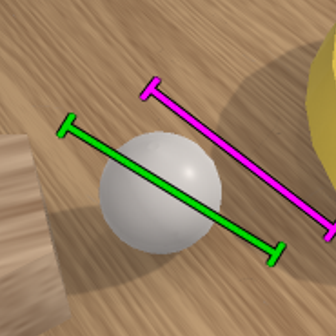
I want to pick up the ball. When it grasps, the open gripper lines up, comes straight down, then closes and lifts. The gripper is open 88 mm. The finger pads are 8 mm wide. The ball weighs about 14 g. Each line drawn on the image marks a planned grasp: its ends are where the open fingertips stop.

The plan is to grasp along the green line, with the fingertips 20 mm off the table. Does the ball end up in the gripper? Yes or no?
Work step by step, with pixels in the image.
Open fingertips: (66, 125) and (276, 254)
Way in: clear.
The fingers overlap it by 15 mm from their tips.
Width at the pads: 34 mm
Once gripped, the pads press on it about 10° from head-on.
Weight: about 14 g
Center of mass: (160, 193), 1 mm horizontally from the middle of where it's gripped
The pads can hold that.
Answer: Yes
